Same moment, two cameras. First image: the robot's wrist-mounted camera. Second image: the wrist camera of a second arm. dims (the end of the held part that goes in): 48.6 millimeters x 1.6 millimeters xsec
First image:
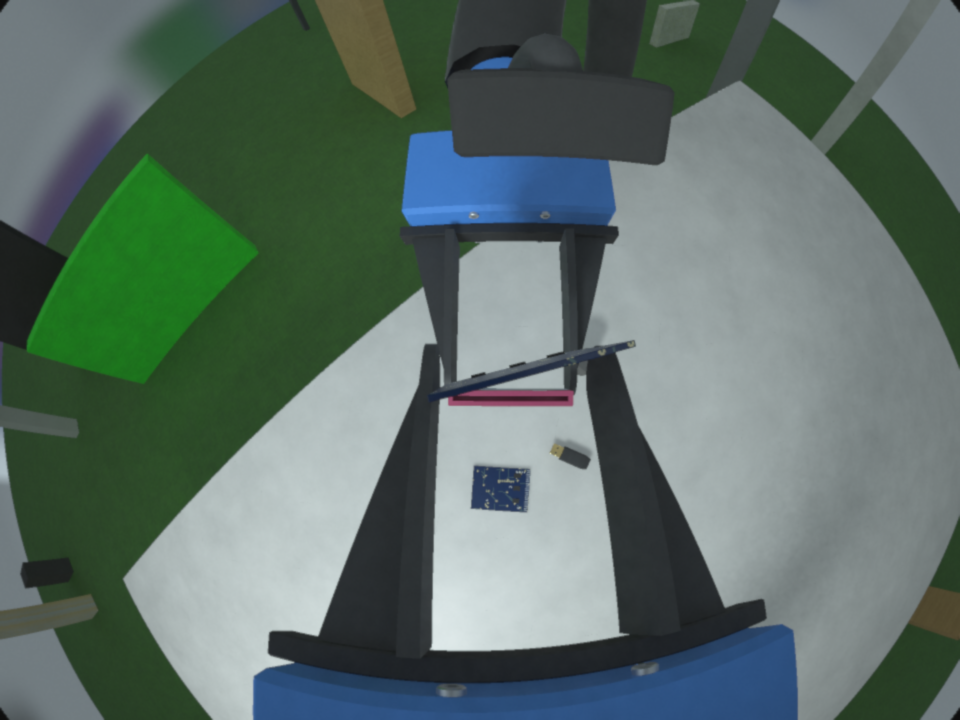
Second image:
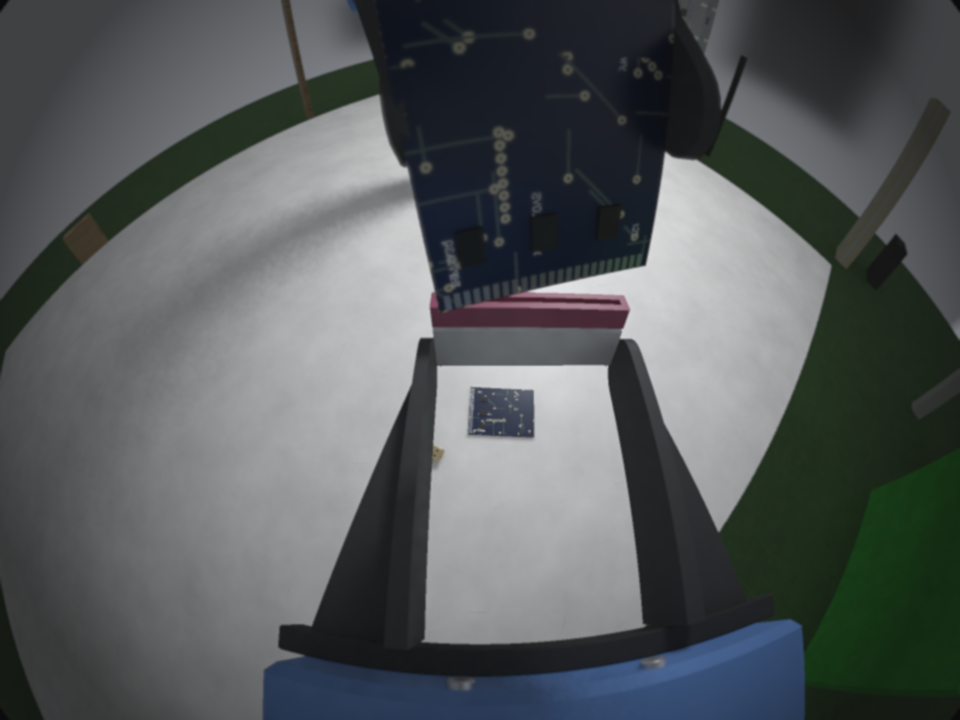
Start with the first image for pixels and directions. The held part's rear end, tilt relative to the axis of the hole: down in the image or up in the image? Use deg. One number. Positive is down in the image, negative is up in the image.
0

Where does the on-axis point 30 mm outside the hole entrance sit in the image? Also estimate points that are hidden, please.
(511, 405)

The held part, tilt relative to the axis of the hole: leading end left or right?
Left

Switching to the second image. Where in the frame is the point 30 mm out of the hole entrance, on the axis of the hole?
(544, 193)

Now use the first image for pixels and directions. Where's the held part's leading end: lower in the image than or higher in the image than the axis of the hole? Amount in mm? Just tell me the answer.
12 mm higher

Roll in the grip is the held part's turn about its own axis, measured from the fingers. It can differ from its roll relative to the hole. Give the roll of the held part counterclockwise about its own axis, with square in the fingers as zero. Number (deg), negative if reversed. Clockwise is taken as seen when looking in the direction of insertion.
15

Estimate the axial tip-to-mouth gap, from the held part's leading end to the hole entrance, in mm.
14

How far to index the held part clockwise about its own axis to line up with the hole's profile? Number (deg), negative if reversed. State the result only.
15

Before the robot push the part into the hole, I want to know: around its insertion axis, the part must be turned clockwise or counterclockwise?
Clockwise

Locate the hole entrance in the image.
(510, 398)

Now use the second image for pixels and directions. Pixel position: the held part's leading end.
(551, 284)

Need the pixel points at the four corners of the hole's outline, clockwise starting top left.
(438, 296), (619, 299), (621, 305), (437, 302)

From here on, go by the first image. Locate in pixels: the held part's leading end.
(507, 370)

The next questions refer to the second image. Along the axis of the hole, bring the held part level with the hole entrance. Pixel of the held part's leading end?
(543, 332)

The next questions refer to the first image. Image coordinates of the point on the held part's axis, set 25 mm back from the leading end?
(515, 370)

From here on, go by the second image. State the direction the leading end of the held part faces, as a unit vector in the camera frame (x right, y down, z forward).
[0.10, 0.66, 0.75]

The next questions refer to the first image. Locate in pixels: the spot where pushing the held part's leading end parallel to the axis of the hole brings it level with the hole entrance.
(507, 369)

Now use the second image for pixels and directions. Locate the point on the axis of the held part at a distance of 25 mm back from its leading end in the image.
(552, 172)

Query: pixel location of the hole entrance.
(532, 299)
